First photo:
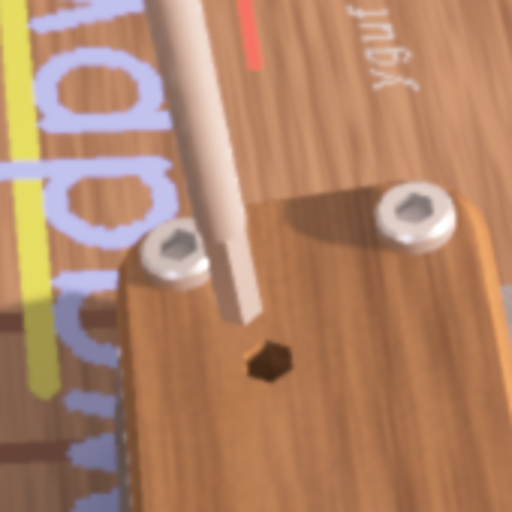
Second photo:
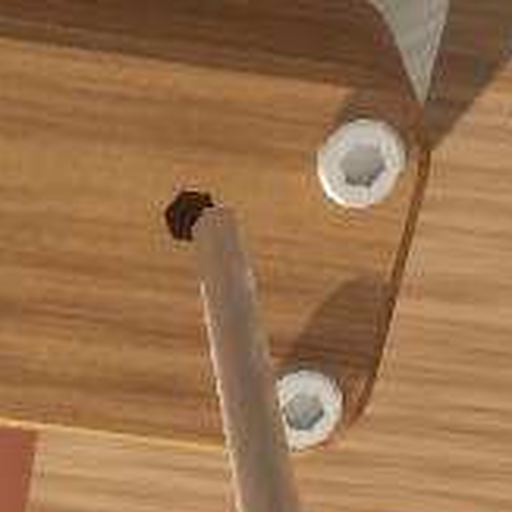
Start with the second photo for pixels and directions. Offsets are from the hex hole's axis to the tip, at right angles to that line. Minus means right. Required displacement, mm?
1.6 mm
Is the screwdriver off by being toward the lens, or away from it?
Toward the lens, 0.8 mm.
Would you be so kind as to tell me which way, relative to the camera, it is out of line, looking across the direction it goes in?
Toward the camera
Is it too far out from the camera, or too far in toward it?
Too far in toward the camera, 0.8 mm.
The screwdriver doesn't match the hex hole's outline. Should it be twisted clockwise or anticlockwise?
clockwise
